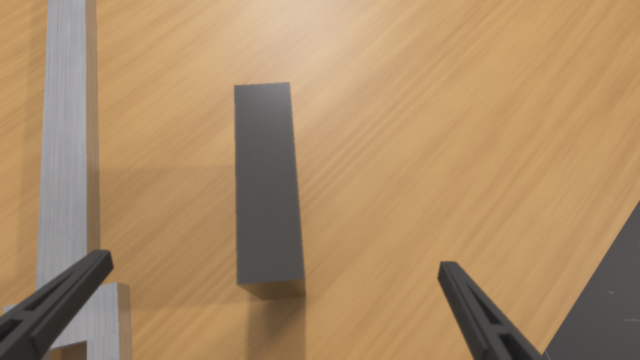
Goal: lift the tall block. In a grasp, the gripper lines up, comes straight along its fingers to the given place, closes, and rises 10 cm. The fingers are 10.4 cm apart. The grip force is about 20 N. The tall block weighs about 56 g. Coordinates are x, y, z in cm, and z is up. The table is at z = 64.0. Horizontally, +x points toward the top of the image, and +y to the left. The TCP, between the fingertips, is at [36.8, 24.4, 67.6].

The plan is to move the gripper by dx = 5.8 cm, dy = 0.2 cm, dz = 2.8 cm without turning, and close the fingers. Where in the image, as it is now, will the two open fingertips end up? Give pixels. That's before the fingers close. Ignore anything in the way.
[100, 51] and [440, 66]

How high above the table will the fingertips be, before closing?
6.4 cm

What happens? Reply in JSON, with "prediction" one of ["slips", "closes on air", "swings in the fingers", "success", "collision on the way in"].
{"prediction": "closes on air"}

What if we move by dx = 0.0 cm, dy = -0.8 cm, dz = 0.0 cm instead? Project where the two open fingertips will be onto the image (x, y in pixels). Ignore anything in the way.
[139, 259] and [463, 269]

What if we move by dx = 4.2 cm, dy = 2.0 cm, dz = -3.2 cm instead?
[120, 173] and [358, 182]
